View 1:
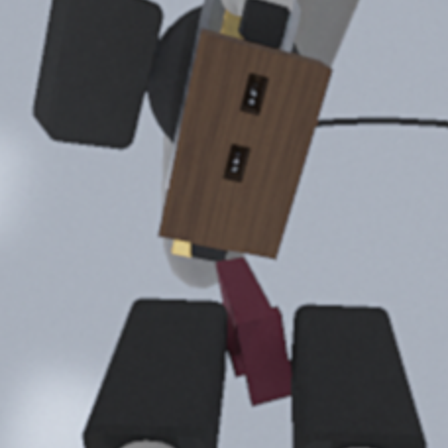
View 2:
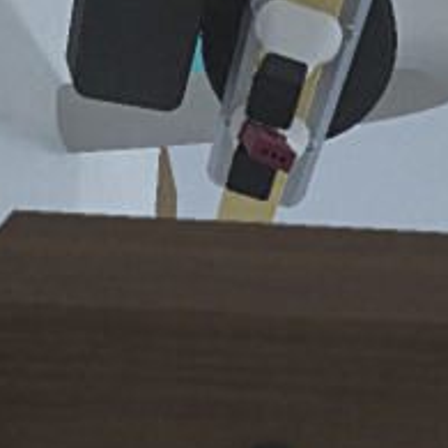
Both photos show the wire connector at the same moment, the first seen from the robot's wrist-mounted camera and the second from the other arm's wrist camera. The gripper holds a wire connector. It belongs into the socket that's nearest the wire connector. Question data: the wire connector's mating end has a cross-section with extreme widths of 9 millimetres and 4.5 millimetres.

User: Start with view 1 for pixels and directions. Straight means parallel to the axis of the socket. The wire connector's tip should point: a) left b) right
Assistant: b
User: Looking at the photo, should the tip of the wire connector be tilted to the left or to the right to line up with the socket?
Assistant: To the right.
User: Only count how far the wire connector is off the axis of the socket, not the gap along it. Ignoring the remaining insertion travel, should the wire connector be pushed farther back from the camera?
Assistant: Yes.
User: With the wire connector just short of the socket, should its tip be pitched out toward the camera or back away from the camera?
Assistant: Out toward the camera
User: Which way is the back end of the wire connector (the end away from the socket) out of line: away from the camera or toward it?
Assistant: Toward it
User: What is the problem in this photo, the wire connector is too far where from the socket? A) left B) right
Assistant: A
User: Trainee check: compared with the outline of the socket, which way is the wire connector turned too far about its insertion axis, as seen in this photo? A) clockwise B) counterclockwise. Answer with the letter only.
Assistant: B
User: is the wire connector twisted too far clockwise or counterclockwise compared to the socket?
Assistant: counterclockwise
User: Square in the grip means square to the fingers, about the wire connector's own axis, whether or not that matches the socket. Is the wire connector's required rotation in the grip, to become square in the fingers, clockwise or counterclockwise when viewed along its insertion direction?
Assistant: Clockwise
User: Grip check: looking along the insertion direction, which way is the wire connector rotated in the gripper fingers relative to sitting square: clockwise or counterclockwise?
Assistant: Counterclockwise
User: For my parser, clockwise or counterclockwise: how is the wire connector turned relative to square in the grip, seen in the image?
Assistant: counterclockwise
